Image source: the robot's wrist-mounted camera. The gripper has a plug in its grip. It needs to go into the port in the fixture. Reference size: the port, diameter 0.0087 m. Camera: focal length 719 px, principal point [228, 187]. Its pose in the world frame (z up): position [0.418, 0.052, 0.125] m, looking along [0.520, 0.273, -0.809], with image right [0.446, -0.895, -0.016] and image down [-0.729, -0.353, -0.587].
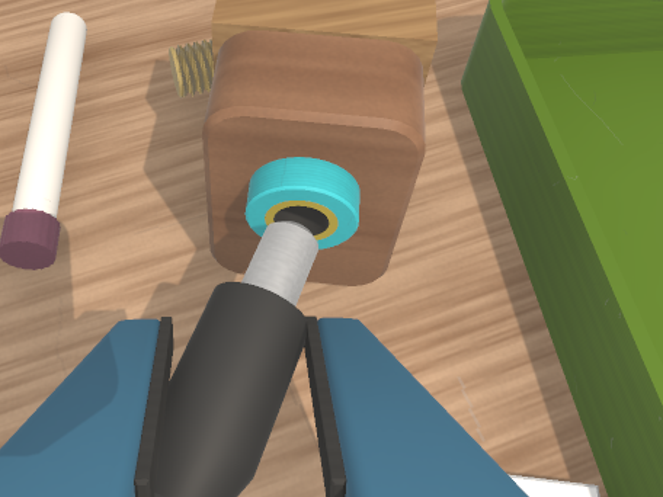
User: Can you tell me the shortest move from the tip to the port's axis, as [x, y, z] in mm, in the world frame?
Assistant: [0.3, -0.8, -2.6]
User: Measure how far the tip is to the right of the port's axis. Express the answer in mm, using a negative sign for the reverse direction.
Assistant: -0.8
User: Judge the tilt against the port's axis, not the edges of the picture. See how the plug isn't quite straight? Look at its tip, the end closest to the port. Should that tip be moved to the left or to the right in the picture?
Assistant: Left
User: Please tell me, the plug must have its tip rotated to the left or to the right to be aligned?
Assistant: To the left.
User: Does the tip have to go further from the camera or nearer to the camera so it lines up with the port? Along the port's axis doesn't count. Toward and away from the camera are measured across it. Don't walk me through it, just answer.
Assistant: Further
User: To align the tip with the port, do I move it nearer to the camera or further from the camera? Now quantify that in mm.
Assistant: Further, 2.6 mm
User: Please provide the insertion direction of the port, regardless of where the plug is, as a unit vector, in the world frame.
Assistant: [0.95, 0.32, 0.00]
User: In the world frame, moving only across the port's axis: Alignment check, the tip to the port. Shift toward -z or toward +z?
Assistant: -z
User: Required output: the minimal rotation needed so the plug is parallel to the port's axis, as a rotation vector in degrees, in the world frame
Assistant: [0, 0, 15]
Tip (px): [294, 233]
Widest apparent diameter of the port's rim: 55 px
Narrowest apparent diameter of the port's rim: 30 px
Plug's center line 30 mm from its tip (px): [215, 417]
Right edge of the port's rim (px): [329, 224]
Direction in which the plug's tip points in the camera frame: [0.39, -0.75, 0.53]
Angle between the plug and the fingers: 38°
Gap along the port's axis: 3.9 mm
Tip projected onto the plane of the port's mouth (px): [296, 211]
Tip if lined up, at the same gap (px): [299, 242]
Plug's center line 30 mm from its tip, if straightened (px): [275, 433]
